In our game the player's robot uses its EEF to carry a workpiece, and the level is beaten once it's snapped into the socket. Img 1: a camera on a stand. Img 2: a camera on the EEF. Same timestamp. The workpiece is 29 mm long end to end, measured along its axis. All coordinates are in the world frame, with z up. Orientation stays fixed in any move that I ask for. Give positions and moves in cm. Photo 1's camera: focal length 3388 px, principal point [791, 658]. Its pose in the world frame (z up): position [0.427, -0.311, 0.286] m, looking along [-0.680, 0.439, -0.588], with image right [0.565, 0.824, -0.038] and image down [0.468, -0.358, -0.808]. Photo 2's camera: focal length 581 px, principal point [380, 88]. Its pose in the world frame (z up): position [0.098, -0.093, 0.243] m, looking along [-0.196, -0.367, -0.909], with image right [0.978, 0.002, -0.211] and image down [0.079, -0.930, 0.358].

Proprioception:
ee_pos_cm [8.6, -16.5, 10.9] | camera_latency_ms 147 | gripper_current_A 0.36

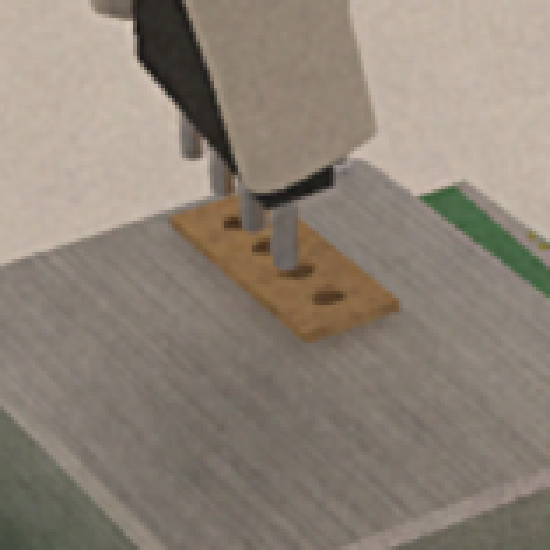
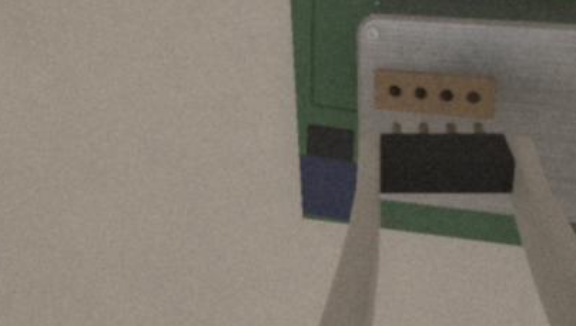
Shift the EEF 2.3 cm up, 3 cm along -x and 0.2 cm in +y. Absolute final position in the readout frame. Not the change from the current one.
[5.6, -16.3, 13.2]
